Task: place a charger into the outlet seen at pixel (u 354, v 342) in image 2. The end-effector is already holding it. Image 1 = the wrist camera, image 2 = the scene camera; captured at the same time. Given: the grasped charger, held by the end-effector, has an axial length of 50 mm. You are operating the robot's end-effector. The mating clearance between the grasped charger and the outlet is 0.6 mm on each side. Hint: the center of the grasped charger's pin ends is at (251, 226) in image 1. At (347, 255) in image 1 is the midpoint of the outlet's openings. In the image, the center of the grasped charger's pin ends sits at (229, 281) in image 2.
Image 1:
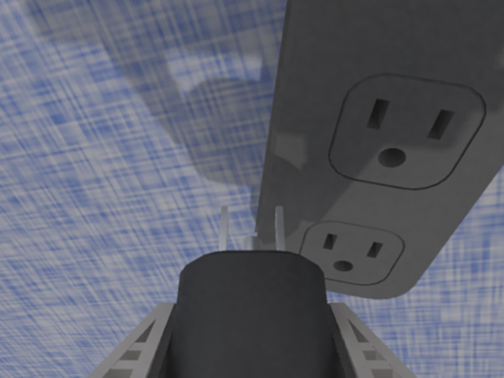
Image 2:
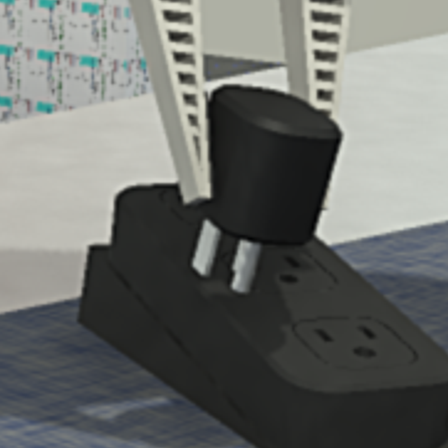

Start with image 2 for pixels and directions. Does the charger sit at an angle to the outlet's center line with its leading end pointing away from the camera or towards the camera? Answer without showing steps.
Towards

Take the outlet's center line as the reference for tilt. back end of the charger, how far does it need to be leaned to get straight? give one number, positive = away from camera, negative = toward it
-4.9°

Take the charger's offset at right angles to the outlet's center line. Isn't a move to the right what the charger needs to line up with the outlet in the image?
Yes

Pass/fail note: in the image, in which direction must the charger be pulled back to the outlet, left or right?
Right

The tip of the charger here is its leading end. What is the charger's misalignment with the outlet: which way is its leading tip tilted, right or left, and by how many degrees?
Left, 8.5 degrees

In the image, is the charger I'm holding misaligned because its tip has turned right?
No

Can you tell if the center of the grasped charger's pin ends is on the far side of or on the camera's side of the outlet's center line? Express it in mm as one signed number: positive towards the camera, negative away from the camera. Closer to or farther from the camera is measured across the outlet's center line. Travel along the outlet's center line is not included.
-4.1

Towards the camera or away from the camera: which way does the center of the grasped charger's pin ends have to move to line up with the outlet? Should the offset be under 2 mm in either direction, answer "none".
Towards

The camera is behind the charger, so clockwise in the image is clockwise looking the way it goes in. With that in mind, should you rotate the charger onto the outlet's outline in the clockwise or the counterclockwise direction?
Rotate it in the clockwise direction.

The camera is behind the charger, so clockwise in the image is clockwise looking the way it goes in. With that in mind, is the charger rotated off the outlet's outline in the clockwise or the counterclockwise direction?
It's rotated off in the counterclockwise direction.
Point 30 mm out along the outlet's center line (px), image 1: (344, 357)
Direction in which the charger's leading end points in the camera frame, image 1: [0.00, -0.75, 0.66]
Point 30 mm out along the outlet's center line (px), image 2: (368, 236)
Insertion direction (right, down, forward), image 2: [-0.09, 0.96, 0.26]
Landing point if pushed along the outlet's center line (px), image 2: (225, 317)
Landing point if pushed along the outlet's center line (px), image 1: (258, 194)

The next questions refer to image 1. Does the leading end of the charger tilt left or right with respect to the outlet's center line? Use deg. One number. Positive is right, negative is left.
-9.8

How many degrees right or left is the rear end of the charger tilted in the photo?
9.8° right.
